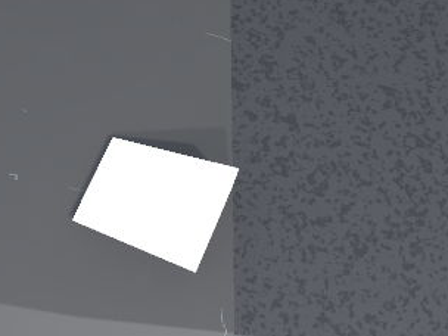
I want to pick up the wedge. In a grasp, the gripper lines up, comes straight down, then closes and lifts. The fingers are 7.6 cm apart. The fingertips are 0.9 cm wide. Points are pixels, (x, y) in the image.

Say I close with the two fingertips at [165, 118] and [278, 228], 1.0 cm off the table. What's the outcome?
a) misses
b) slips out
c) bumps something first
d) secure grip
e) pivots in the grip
b
